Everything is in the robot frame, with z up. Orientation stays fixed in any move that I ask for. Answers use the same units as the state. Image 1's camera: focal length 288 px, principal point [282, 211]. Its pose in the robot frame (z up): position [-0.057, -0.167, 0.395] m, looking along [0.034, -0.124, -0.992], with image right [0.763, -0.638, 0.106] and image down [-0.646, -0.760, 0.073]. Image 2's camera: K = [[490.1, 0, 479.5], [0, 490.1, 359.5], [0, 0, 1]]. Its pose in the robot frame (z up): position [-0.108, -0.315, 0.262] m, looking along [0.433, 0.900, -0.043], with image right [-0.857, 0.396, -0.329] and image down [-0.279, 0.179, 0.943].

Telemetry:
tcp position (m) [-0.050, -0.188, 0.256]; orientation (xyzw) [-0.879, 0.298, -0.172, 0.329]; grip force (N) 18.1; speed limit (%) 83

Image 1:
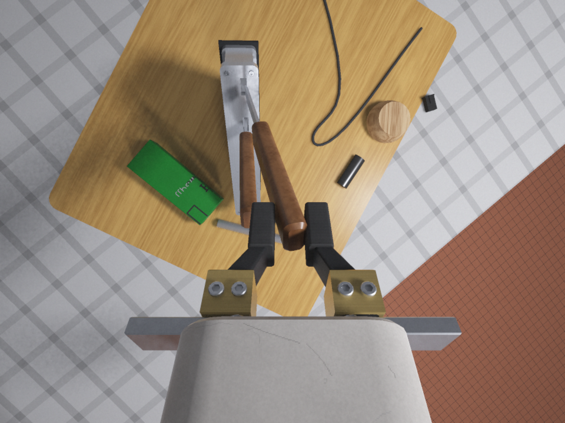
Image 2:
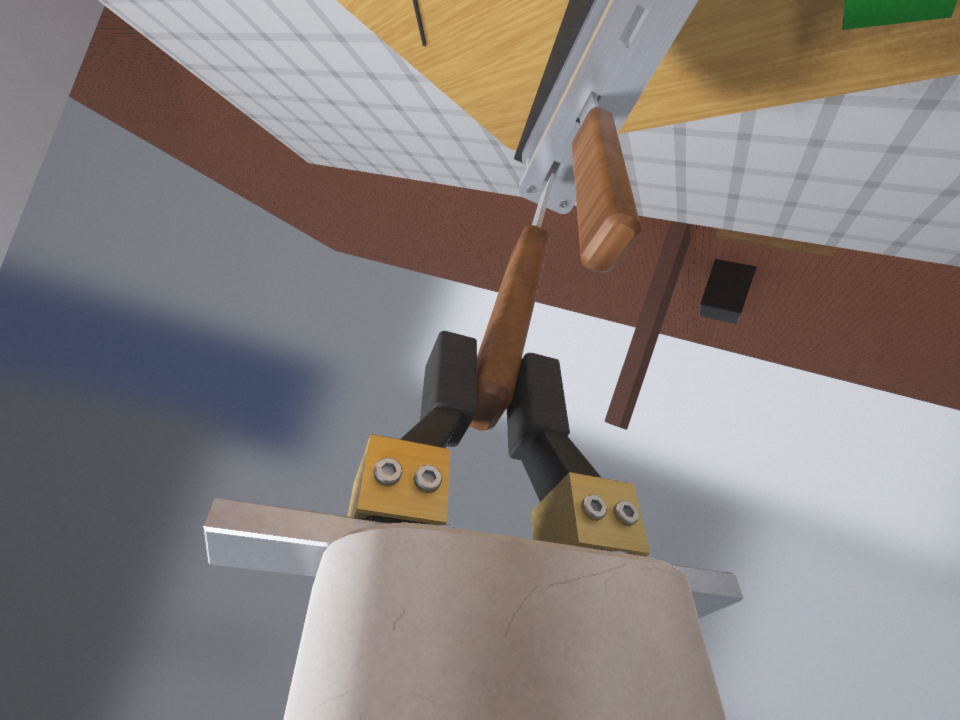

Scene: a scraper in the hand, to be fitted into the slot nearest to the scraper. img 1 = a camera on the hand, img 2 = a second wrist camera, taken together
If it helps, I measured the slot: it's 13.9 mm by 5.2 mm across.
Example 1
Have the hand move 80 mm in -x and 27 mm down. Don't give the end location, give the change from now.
[-0.080, 0.000, -0.027]

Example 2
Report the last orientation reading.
[-0.879, 0.298, -0.172, 0.329]
